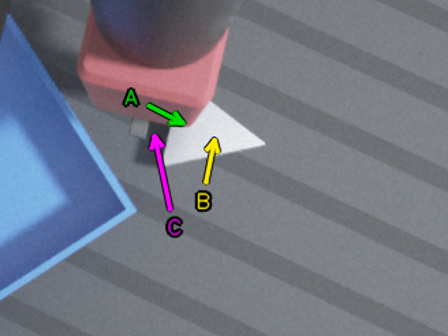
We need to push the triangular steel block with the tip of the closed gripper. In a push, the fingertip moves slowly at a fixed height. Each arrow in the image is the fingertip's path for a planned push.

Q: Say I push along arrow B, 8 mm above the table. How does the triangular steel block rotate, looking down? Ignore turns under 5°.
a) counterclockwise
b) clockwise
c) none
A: a
